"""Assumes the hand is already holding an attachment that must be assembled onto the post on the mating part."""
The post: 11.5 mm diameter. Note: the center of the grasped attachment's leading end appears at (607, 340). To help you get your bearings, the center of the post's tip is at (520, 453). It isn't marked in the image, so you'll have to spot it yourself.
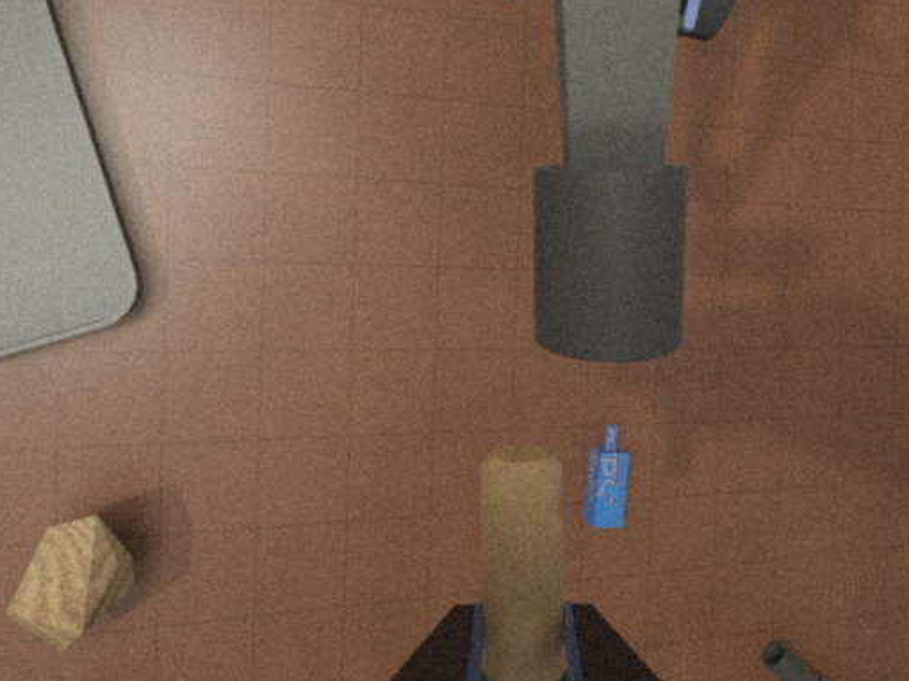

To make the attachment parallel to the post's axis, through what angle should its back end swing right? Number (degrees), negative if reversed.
-1
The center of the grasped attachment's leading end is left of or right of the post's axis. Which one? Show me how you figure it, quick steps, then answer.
Leading end at (607, 340), post at (520, 453)
Gap along the axis ≈ 19.4 mm
Pushed straight on, it lands at (608, 515)
Its miss has a component of 85.8 px right
Scale that way ≈ 7.99 px/mm
Offset = 85.8 / 7.99 = 10.7 mm
=> right
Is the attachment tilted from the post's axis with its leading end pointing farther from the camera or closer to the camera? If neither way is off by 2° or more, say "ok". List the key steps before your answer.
If it were straight, the attachment would be seen about 81° from end-on
It's seen about 74° from end-on
Its back end leans 81 - 74 = 7° closer to the camera, so its leading end points farther from the camera
=> farther
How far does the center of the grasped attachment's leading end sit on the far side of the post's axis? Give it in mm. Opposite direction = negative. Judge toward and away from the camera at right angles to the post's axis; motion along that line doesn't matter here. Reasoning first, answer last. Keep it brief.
Leading end at (607, 340), post at (520, 453)
Gap along the axis ≈ 19.4 mm
Pushed straight on, it lands at (608, 515)
Its miss has a component of 60.2 px closer to the camera
Scale that way ≈ 2.71 px/mm
Offset = 60.2 / 2.71 = 22.2 mm
=> -22.2
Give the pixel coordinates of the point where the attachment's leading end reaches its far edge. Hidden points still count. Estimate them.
(602, 321)
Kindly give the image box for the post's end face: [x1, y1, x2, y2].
[491, 444, 550, 462]
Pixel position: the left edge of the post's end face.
(491, 453)
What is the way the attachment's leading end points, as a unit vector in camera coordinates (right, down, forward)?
[0.01, 0.98, 0.19]
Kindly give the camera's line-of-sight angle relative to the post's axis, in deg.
73°
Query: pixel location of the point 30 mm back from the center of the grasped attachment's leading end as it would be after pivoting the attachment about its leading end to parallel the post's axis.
(604, 60)
